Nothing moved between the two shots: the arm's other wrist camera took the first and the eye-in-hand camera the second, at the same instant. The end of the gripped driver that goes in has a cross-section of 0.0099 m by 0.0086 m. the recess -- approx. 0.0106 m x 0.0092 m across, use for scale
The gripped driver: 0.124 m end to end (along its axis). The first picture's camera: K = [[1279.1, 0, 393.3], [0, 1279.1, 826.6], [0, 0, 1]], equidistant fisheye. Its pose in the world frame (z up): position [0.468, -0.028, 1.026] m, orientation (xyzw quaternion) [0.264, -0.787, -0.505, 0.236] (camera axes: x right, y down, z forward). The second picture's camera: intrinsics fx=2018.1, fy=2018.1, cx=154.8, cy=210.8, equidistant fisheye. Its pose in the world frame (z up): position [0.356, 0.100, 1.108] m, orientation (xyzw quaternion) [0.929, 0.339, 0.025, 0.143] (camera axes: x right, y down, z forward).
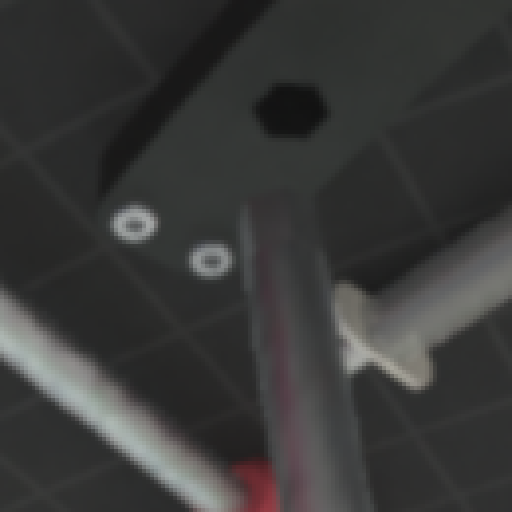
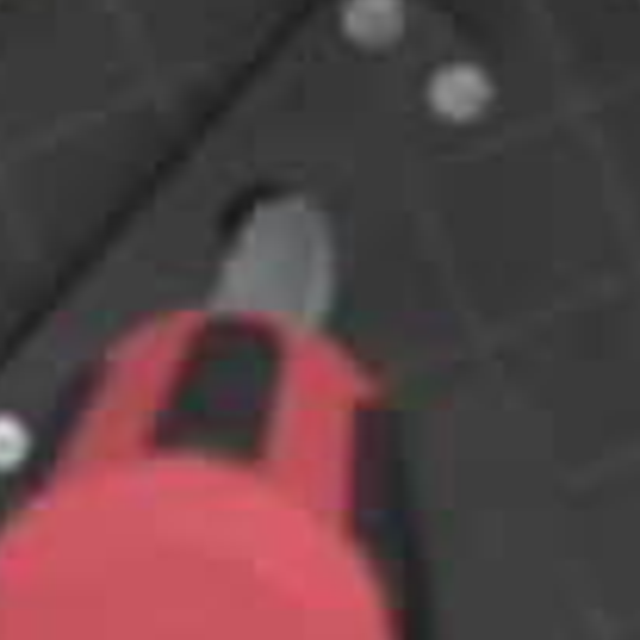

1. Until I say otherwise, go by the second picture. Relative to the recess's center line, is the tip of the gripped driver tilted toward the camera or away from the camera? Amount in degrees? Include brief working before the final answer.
If it were straight, the gripped driver would be seen about 17° from end-on
It's seen about 11° from end-on
Its tail end leans 17 - 11 = 6° toward the camera, so its tip points away from the camera
Answer: away, 6 degrees

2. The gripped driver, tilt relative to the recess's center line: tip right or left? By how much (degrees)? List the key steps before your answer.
Tip at (288, 237)
50 mm back along its center line: (259, 345)
If it were straight, that would be at (294, 411)
The difference has a component of 34.3 px left
At about 11.82 px/mm, that's 34.3 / 11.82 = 2.9 mm
Its tail end leans asin(2.9 / 50) = 3° that way, so its tip points right
Answer: right, 3 degrees

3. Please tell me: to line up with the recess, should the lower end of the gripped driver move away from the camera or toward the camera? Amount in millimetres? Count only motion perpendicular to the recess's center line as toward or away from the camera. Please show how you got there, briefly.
The second picture: tip at (288, 237), recess at (261, 224)
The first picture: tip at (275, 210), recess at (291, 111)
Let g be the gap along the axis, d the offset away from the second picture's camera, and s the offset to the right in the second picture
s ≈ 3.0 mm
In the second picture it looks 1.5 mm out along the axis: 0.29 g + 0.96 d - 0.02 s = 1.5
In the first picture it looks 12.6 mm out along the axis: 0.58 g - 0.82 d - 0.01 s = 12.6
Solving: g = 16.9 mm, d = -3.5 mm
Answer: away, 3.5 mm

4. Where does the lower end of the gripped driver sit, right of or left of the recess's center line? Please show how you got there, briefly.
Tip at (288, 237), recess at (261, 224)
Gap along the axis ≈ 16.8 mm
Pushed straight in, it lands at (286, 194)
Its miss has a component of 25.9 px right
Scale that way ≈ 8.57 px/mm
Offset = 25.9 / 8.57 = 3.0 mm
Answer: right
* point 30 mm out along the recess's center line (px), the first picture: (304, 255)
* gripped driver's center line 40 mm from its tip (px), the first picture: (318, 472)
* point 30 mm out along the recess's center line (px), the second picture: (260, 308)
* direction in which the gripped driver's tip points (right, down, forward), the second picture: [0.11, -0.17, 0.98]
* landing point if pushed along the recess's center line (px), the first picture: (270, 133)

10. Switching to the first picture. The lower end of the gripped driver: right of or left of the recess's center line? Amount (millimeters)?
left, 3.0 mm

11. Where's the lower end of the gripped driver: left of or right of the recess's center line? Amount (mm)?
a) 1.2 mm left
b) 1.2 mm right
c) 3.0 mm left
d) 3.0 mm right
c
